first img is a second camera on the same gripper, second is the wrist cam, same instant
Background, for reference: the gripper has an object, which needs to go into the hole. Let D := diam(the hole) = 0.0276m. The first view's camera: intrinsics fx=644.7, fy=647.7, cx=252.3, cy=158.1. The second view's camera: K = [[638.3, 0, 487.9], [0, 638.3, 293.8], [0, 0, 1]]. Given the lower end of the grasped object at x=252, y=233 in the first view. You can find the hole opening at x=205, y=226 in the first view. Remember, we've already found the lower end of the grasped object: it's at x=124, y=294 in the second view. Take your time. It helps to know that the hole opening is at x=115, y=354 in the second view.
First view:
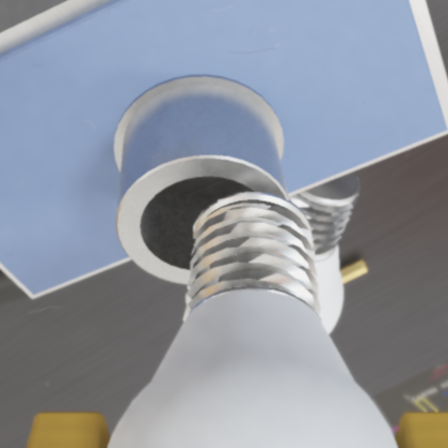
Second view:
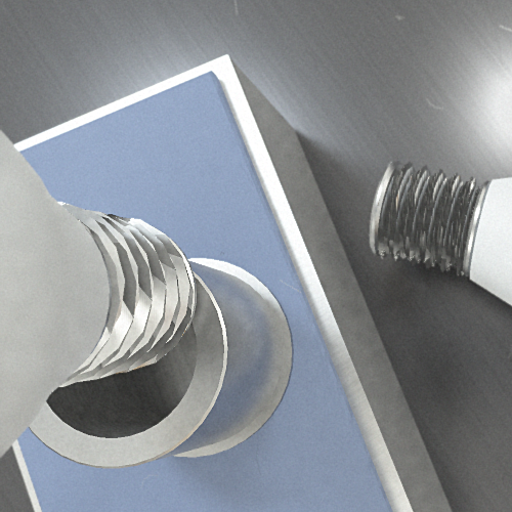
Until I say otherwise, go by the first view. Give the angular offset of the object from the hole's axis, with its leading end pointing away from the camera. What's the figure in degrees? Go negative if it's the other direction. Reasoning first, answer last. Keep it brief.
If it were straight, the object would be seen about 45° from end-on
It's seen about 46° from end-on
Its rear end leans 46 - 45 = 1° away from the camera, so its leading end points towards the camera
=> -1
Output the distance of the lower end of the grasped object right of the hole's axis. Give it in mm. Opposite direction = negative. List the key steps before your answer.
Leading end at x=252, y=233, hole at x=205, y=226
Gap along the axis ≈ 1.4 mm
Pushed straight in, it lands at x=252, y=228
Its miss has a component of 46.3 px right
Scale that way ≈ 4.66 px/mm
Offset = 46.3 / 4.66 = 9.9 mm
=> 9.9
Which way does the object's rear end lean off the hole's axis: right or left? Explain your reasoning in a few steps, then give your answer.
Leading end at x=252, y=233
30 mm back along its center line: x=252, y=355
If it were straight, that would be at x=270, y=351
The difference has a component of 17.9 px left
At about 5.6 px/mm, that's 17.9 / 5.6 = 3.2 mm
Its rear end leans asin(3.2 / 30) = 6° that way, so its leading end points right
=> Left
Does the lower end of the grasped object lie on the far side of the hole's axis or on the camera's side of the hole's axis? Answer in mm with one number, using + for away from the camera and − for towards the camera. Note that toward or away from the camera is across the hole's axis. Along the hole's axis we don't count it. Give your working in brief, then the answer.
The first view: leading end at x=252, y=233, hole at x=205, y=226
The second view: leading end at x=124, y=294, hole at x=115, y=354
Let g be the gap along the axis, d the offset away from the first view's camera, and s the offset to the right in the first view
s ≈ 9.9 mm
In the first view it looks 2.2 mm out along the axis: 0.69 g + 0.72 d - 0.04 s = 2.2
In the second view it looks -0.5 mm out along the axis: 0.52 g - 0.85 d + 0.06 s = -0.5
Solving: g = 1.5 mm, d = 2.2 mm
=> 2.2
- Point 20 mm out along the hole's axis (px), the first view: x=210, y=300
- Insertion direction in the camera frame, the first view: [-0.11, -0.61, 0.79]
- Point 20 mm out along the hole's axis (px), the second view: x=27, y=353
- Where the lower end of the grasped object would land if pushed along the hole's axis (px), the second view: x=129, y=295
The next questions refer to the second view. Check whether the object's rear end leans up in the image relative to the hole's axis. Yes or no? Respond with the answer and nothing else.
No
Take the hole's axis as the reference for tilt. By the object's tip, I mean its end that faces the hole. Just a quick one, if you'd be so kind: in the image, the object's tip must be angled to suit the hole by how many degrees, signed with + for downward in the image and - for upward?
+6°
